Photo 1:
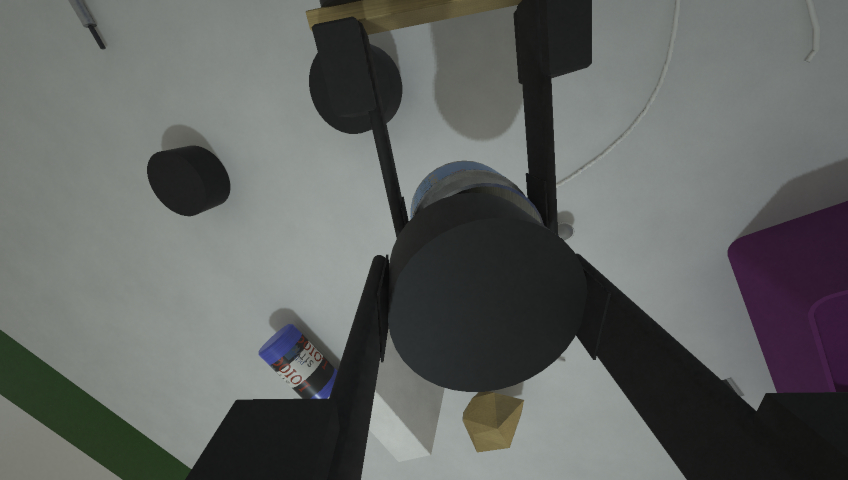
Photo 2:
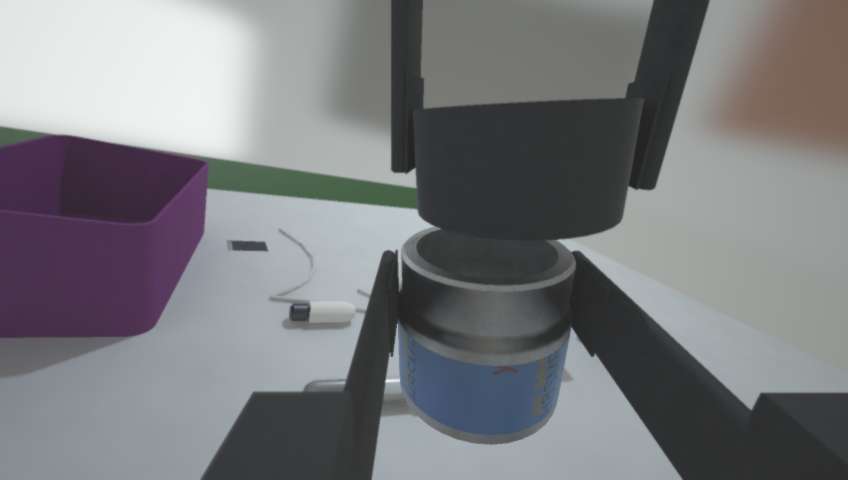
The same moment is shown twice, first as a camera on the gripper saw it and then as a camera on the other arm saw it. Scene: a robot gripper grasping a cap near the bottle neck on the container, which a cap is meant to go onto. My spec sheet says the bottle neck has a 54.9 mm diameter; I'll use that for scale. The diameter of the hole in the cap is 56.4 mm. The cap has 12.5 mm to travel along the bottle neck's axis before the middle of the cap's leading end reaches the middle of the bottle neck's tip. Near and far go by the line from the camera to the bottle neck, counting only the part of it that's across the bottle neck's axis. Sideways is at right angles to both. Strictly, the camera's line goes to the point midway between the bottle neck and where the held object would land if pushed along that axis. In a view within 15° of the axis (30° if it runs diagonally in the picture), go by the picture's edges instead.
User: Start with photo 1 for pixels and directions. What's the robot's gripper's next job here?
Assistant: Tilt the cap's tail end 2.1° to the left, pivoting on its leading end. Move the cap 8.6 mm to the right. Then guide it straight on.
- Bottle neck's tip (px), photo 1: (481,248)
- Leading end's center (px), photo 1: (467,269)
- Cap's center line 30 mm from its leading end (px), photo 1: (489,314)
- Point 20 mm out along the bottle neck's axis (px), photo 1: (493,270)
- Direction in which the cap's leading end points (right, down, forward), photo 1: [-0.09, -0.36, 0.93]
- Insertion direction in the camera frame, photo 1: [-0.05, -0.36, 0.93]
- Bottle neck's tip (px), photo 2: (485,246)
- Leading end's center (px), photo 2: (512,207)
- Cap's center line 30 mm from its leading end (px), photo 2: (518,106)
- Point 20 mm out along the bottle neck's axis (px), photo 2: (489,185)
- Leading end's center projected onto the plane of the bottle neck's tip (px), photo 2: (509,244)
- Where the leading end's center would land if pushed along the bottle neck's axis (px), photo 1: (462,256)

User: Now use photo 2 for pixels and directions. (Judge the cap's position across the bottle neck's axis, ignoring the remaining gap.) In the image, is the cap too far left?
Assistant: No
